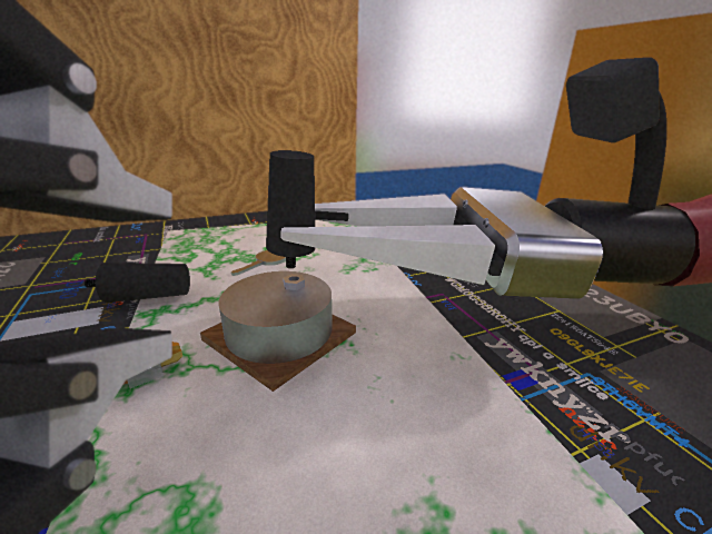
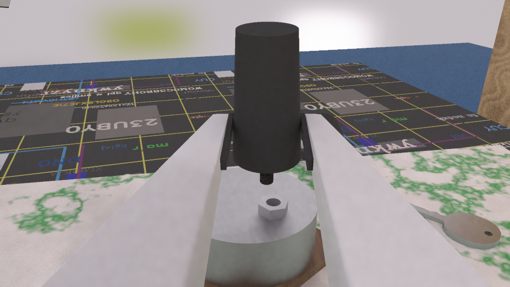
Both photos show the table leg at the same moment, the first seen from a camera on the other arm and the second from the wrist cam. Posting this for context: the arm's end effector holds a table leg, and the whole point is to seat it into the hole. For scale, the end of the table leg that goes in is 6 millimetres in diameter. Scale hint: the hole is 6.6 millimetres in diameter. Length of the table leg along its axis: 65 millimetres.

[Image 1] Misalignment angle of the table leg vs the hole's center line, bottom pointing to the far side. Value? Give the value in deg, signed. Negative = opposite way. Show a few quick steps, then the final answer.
If it were straight, the table leg would be seen about 65° from end-on
It's seen about 63° from end-on
Its upper end leans 65 - 63 = 2° to the near side, so its bottom points to the far side
Final answer: 2
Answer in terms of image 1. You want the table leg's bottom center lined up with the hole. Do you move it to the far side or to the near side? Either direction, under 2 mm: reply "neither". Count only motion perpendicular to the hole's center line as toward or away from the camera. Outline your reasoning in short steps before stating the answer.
Image 1: bottom at (290, 266), hole at (293, 278)
Image 2: bottom at (266, 181), hole at (273, 202)
Let g be the gap along the axis, d the offset away from image 1's camera, and s the offset to the right in image 1
s ≈ -1.4 mm
In image 1 it looks 7.3 mm out along the axis: 0.89 g + 0.46 d = 7.3
In image 2 it looks -3.3 mm across the axis (right is positive): 0.99 d + 0.14 s = -3.3
Solving: g = 9.8 mm, d = -3.1 mm
Final answer: Far side
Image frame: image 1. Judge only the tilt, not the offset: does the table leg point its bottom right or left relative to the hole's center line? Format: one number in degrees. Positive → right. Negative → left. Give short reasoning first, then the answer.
Bottom at (290, 266)
50 mm back along its center line: (291, 184)
If it were straight, that would be at (285, 183)
The difference has a component of 6.5 px right
At about 1.89 px/mm, that's 6.5 / 1.89 = 3.4 mm
Its upper end leans asin(3.4 / 50) = 4° that way, so its bottom points left
Final answer: -4
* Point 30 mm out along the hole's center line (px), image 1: (290, 233)
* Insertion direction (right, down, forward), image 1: [-0.02, 0.90, 0.44]
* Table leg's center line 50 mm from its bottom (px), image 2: (266, 70)
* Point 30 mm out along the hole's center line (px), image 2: (275, 139)
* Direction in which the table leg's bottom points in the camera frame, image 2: [0.01, 0.88, 0.47]
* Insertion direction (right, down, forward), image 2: [-0.01, 0.91, 0.41]
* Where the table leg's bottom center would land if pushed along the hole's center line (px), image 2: (266, 200)
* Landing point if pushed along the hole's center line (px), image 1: (291, 281)
